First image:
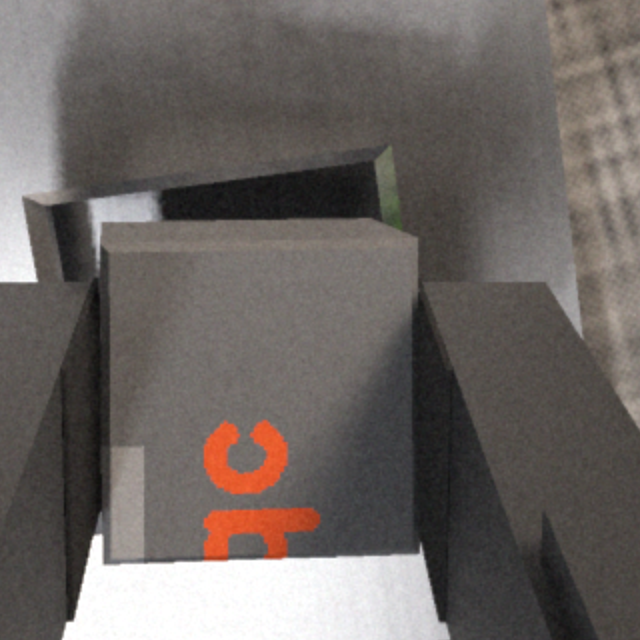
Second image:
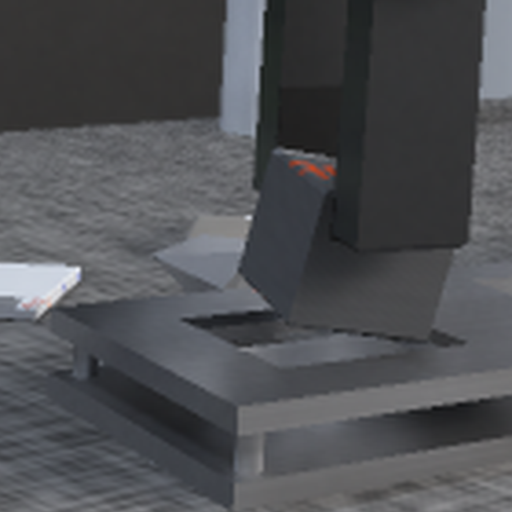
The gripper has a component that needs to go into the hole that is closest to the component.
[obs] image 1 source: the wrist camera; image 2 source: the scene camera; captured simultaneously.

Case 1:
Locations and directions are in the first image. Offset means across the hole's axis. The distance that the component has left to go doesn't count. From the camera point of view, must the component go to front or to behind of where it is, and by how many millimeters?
To behind, 0.8 mm
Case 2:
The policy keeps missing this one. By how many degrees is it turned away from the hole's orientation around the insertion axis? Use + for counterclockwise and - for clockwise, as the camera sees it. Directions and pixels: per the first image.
-8°
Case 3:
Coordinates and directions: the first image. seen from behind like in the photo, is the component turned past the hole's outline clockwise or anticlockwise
clockwise
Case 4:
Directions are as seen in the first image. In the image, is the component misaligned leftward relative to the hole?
No
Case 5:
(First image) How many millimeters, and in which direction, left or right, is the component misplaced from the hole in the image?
0.7 mm, right
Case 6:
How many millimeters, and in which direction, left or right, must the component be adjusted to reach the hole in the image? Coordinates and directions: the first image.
0.7 mm, left
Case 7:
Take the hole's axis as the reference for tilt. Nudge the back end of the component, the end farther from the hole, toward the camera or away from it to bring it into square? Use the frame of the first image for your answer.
Away from it
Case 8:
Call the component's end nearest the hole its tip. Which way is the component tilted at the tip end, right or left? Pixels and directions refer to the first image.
Left
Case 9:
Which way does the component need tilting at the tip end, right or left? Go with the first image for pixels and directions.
Right
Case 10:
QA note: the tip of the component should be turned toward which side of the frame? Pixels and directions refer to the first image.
Right
